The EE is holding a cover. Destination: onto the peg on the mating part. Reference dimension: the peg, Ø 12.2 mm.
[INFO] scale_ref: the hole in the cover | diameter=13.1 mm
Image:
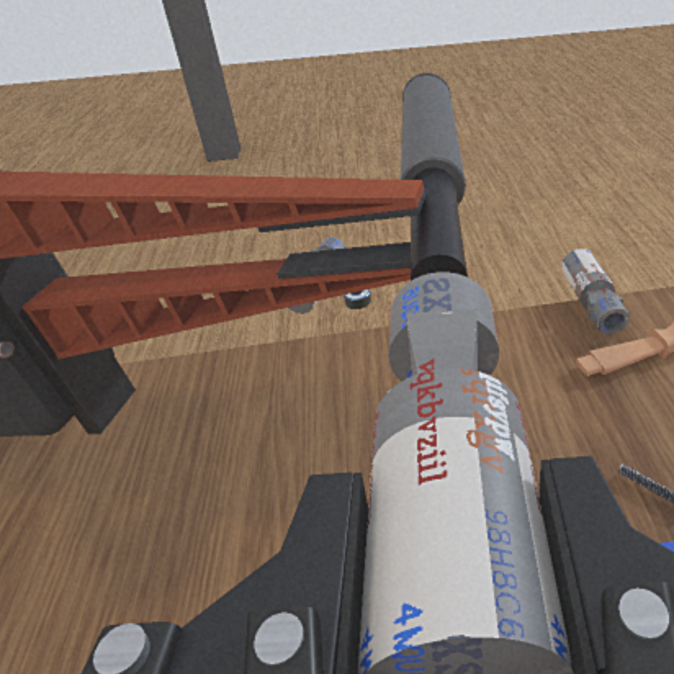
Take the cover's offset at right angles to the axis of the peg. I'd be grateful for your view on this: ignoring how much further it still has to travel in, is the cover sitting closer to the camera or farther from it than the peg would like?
closer
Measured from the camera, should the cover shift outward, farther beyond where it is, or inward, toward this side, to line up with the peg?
Outward
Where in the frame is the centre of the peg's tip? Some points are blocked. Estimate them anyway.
(439, 278)
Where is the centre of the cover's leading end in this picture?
(441, 312)
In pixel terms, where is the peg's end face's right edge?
(467, 276)
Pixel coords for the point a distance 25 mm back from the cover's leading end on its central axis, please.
(447, 411)
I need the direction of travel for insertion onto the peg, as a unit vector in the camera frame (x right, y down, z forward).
[-0.04, -0.55, 0.84]
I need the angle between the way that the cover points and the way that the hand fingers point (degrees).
0
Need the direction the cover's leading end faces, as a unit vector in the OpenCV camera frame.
[-0.04, -0.55, 0.83]
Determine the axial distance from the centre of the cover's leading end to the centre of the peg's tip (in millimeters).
14
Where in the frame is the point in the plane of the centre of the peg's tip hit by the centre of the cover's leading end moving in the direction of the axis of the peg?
(438, 272)
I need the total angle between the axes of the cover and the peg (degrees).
0
